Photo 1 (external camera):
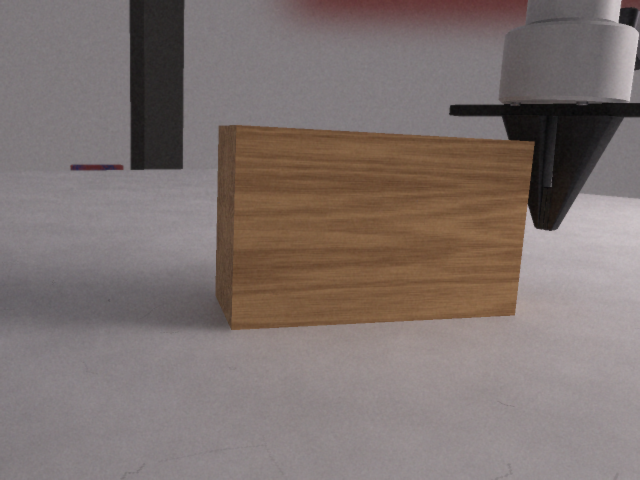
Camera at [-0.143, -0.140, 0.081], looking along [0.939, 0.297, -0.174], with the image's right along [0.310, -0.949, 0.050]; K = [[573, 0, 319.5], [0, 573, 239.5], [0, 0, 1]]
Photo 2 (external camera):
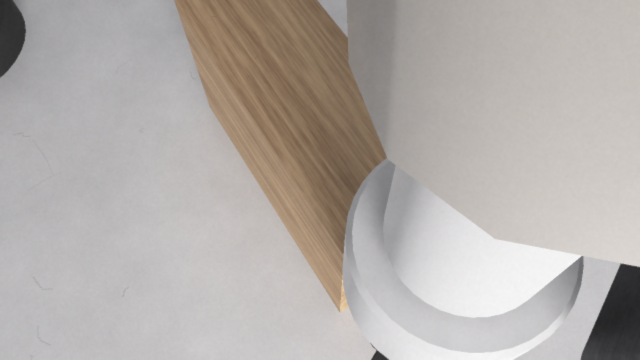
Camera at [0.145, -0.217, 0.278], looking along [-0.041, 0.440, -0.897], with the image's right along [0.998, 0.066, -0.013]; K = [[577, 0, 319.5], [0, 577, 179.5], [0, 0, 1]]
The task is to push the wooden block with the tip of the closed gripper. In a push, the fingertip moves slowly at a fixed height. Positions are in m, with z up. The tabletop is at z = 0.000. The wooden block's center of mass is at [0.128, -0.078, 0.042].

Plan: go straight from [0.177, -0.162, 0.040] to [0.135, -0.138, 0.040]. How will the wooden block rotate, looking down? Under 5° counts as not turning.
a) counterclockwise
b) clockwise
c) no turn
b

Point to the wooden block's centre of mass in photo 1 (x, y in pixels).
[368, 221]
